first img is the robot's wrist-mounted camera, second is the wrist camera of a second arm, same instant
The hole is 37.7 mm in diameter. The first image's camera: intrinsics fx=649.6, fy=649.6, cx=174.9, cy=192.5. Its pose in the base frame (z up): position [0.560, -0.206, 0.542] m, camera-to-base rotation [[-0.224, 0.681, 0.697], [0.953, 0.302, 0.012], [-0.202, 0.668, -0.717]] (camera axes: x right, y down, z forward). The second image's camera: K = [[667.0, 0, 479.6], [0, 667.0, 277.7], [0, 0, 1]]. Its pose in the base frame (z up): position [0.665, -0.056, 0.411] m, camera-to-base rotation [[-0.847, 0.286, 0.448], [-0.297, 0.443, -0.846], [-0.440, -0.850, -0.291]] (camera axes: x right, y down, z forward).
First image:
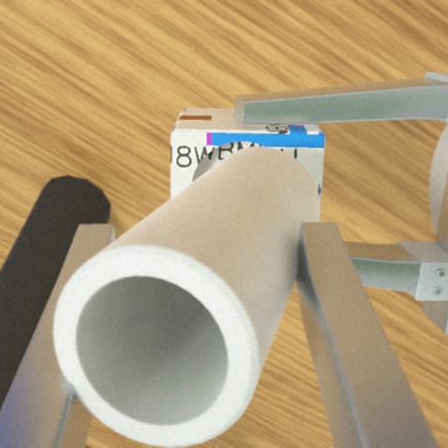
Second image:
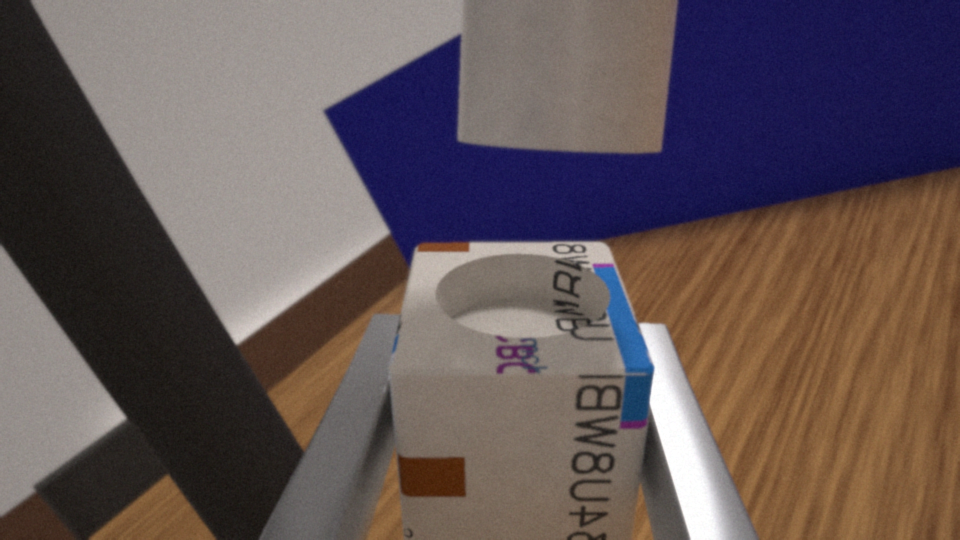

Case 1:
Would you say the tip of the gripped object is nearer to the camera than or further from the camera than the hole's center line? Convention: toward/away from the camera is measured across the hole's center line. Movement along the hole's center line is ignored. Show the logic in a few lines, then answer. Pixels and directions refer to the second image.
The second image: tip at (558, 144), hole at (522, 290)
The first image: tip at (260, 204), hole at (240, 190)
Let g be the gap along the axis, d the offset away from the second image's camera, and s the offset to the right in the second image
s ≈ 6.2 mm
In the second image it looks 27.4 mm out along the axis: 0.88 g + 0.48 d - 0.01 s = 27.4
In the first image it looks 5.9 mm across the axis (right is positive): -0.98 d + 0.17 s = 5.9
Solving: g = 33.9 mm, d = -4.9 mm
Answer: Nearer
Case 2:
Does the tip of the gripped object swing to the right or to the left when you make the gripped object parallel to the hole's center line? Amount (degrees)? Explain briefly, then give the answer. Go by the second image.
Tip at (558, 144)
20 mm back along its center line: (566, 30)
If it were straight, that would be at (563, 31)
The difference has a component of 3.8 px to the right
At about 5.73 px/mm, that's 3.8 / 5.73 = 0.7 mm
Its back end leans asin(0.7 / 20) = 2° that way, so its tip points to the left
Answer: 2° right
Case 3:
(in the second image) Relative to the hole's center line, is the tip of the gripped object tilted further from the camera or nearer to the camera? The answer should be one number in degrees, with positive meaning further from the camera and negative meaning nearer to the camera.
-13
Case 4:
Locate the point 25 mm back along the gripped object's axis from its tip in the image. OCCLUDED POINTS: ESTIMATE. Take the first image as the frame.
(244, 225)
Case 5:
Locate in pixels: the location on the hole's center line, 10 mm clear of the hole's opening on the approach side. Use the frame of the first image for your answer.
(241, 198)
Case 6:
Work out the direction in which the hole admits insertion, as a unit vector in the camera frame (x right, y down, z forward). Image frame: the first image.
[0.08, -0.29, 0.95]
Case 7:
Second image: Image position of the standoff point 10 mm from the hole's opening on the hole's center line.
(523, 249)
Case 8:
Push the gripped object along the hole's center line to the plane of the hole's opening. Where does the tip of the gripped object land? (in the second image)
(550, 303)
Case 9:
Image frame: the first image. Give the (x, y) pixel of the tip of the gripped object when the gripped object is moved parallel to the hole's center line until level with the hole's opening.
(256, 176)
